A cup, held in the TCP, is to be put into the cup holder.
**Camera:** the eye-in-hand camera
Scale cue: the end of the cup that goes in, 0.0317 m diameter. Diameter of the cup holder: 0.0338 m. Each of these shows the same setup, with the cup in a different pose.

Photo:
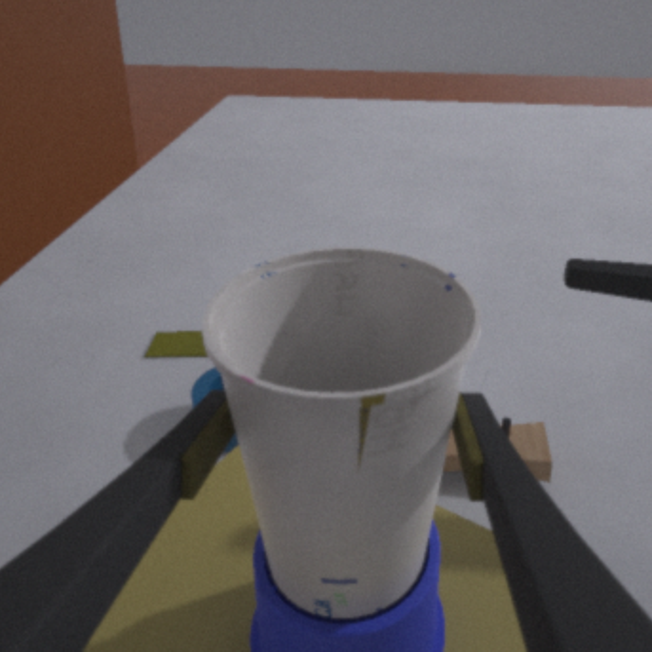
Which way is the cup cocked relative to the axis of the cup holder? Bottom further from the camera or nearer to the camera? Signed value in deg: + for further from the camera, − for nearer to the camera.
0

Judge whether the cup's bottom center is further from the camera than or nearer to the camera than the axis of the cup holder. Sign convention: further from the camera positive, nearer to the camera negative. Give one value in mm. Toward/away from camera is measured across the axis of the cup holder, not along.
0.0

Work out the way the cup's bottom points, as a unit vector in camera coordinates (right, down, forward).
[-0.02, 0.93, 0.37]

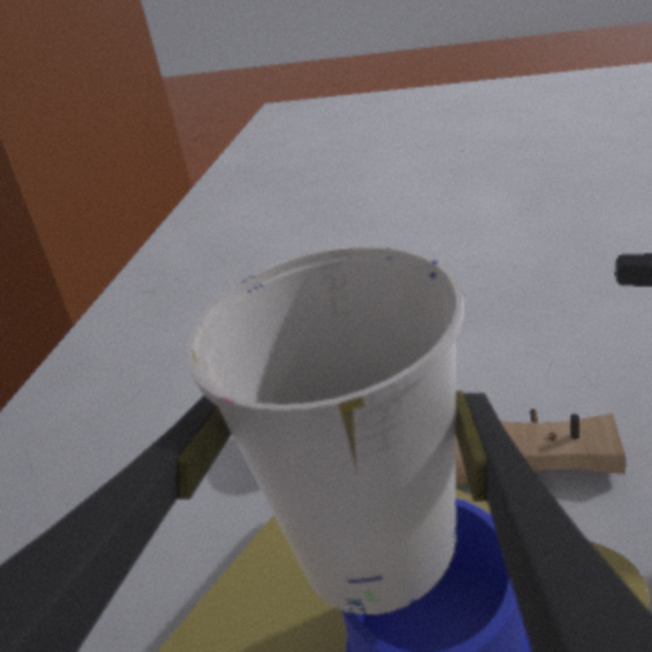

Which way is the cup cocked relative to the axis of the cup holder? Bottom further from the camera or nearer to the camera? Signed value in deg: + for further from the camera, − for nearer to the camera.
0

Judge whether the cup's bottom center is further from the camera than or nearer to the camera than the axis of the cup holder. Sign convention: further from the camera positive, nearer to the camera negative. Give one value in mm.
2.2

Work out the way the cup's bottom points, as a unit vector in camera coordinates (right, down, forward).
[0.15, 0.91, 0.40]
